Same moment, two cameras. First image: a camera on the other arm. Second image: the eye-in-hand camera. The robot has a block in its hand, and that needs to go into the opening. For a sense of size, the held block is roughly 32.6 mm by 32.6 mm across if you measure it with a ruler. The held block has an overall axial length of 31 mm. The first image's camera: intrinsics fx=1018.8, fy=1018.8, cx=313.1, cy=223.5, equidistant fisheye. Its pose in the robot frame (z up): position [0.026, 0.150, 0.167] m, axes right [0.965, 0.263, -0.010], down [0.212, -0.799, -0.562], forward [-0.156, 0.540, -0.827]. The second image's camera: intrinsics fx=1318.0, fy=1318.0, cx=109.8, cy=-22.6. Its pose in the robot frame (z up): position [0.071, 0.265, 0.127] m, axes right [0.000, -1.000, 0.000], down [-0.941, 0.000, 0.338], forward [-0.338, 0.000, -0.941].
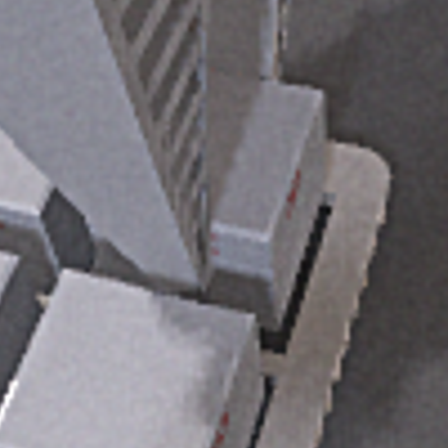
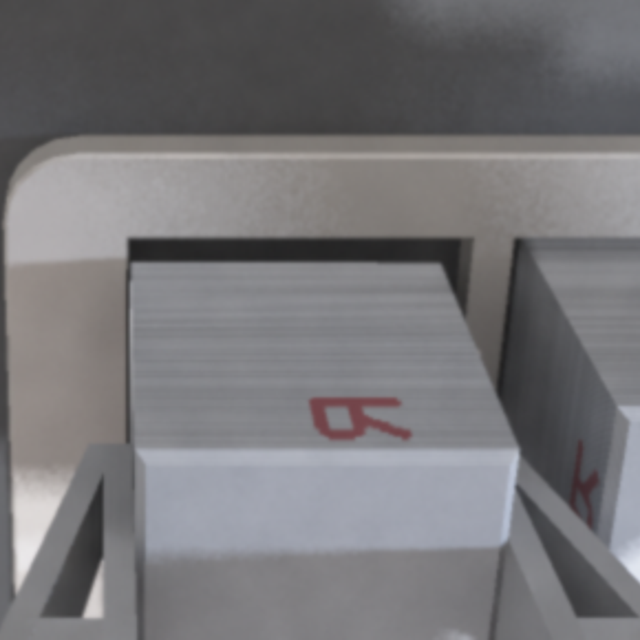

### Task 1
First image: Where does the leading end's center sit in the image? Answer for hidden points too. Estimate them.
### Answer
x=220, y=241
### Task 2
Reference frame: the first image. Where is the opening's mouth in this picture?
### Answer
x=219, y=249
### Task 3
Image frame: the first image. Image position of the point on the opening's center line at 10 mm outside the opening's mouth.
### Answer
x=214, y=220
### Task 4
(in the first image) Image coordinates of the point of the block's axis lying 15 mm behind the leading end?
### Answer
x=212, y=195
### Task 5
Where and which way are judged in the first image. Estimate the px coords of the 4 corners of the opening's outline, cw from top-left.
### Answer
x=162, y=157, x=337, y=194, x=285, y=355, x=95, y=308
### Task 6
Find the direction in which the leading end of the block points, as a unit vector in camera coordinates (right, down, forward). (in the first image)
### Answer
[0.01, 0.57, 0.82]
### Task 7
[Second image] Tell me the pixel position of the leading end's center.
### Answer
x=277, y=386
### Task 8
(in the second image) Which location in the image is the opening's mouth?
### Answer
x=292, y=382
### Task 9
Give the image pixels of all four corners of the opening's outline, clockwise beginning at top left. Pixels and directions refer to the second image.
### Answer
x=126, y=236, x=474, y=236, x=444, y=516, x=125, y=516
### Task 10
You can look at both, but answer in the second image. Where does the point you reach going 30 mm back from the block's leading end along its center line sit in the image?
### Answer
x=316, y=599
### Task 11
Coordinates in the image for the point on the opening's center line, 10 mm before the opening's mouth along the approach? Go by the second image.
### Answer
x=304, y=443
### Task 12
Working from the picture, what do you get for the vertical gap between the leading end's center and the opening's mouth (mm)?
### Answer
0.2 mm
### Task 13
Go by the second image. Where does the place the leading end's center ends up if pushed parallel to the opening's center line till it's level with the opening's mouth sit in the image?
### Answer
x=277, y=384
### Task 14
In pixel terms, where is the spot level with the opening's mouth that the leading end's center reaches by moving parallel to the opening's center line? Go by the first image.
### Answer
x=220, y=242
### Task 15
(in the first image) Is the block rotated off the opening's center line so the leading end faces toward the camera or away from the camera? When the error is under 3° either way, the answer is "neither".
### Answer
neither
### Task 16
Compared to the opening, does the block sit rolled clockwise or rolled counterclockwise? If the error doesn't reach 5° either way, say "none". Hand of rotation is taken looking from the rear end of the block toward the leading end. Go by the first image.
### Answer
none
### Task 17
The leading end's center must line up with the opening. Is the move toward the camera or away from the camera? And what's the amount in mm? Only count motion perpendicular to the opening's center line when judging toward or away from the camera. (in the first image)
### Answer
Toward, 1.6 mm
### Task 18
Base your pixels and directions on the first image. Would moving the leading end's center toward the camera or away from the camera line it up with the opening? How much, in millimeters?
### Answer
Toward, 1.6 mm
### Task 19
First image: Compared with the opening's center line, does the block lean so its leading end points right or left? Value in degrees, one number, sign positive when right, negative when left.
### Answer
0
